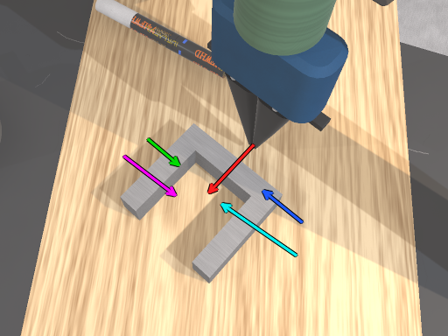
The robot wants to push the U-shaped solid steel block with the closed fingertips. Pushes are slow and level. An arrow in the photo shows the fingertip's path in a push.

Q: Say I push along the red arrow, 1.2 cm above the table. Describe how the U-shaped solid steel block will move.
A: It slides along with almost no turn.
